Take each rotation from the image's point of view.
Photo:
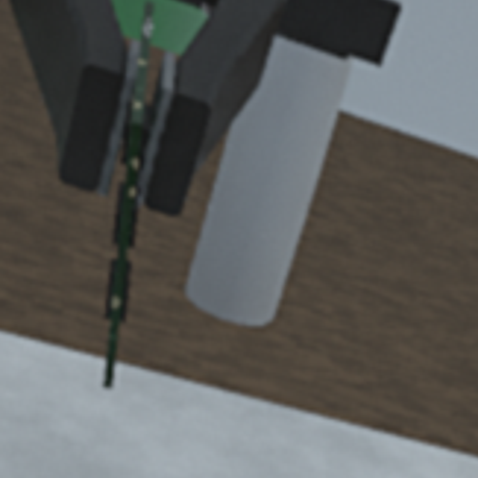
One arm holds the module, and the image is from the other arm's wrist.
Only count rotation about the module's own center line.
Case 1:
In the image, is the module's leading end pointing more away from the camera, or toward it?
Toward

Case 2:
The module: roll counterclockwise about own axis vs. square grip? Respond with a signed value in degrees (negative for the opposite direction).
8
